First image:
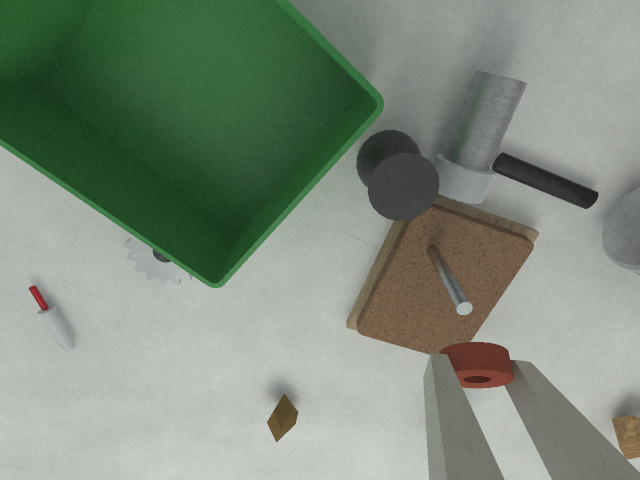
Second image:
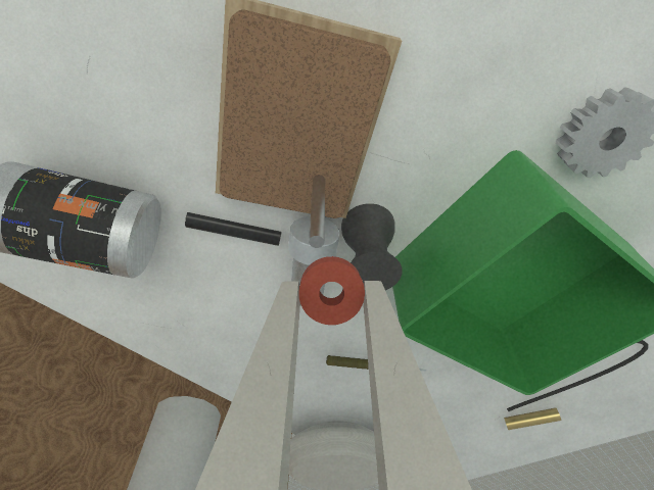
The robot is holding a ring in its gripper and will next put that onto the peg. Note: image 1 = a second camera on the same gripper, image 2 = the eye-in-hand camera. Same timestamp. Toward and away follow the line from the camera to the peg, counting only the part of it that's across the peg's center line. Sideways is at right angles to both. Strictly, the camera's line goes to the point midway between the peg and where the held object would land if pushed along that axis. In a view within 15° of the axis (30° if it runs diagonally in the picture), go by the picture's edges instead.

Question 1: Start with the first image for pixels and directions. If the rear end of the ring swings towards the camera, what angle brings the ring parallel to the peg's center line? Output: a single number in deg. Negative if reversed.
24
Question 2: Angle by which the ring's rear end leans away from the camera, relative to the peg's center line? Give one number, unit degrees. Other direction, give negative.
24
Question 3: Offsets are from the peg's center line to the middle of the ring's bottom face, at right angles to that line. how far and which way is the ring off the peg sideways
5.1 mm left
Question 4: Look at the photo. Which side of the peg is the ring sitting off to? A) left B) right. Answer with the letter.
A
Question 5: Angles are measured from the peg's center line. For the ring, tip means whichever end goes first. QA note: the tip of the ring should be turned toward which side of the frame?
Left
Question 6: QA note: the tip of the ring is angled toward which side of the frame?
Right
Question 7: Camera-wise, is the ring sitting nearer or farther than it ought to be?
nearer
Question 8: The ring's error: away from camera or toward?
Toward the camera.
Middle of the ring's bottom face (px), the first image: (472, 353)
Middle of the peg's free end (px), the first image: (464, 308)
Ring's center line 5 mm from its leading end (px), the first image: (474, 367)
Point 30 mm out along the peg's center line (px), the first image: (492, 359)
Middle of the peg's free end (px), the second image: (316, 241)
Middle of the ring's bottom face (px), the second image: (331, 286)
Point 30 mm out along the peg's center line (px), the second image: (314, 291)
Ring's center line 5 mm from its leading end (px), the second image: (331, 290)
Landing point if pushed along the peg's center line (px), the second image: (330, 241)
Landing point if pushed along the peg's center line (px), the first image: (450, 307)
